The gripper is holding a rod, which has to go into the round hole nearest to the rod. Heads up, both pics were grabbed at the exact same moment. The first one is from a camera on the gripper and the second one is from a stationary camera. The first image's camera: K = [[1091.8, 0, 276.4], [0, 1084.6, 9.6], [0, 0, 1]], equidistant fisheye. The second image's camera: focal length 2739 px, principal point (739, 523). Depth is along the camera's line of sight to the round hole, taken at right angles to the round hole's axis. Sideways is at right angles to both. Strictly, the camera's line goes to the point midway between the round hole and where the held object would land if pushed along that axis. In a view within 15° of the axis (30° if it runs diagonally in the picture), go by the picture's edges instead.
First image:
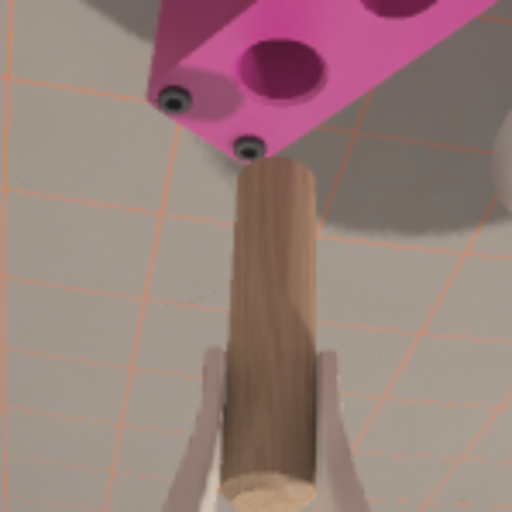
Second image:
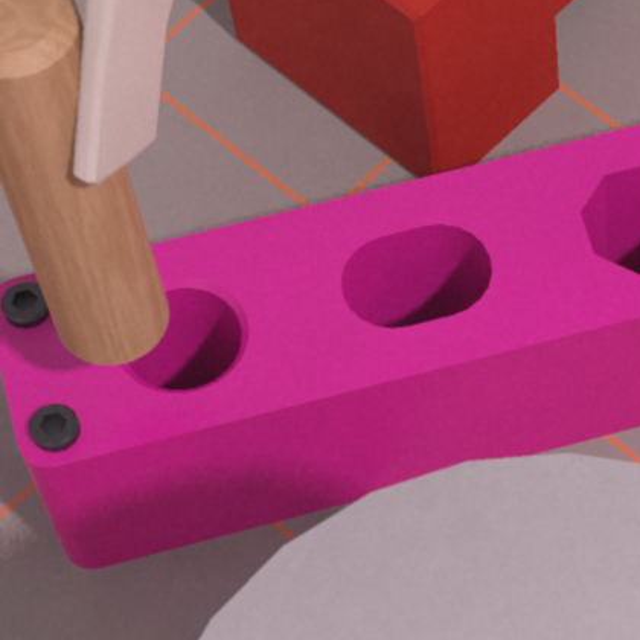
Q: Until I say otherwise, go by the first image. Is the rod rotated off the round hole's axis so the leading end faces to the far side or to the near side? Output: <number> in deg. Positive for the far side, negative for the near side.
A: 0.1
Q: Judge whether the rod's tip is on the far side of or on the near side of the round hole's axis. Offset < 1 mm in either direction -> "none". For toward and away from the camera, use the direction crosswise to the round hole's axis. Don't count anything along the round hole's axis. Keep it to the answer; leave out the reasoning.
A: Far side
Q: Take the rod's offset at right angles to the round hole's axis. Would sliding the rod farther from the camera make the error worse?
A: Yes
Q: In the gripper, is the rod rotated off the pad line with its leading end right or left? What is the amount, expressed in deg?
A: Left, 0.1 deg
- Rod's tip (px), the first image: (276, 175)
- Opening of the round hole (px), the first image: (280, 73)
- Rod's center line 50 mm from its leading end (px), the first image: (270, 403)
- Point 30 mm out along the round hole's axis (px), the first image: (277, 190)
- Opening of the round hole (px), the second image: (181, 334)
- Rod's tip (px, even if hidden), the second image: (115, 324)
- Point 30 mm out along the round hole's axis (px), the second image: (145, 219)
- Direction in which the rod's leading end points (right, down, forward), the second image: [-0.03, 0.44, 0.90]
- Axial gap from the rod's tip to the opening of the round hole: 17.6 mm
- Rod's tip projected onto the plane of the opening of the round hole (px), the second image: (137, 388)
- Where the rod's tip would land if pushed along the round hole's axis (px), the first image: (278, 109)
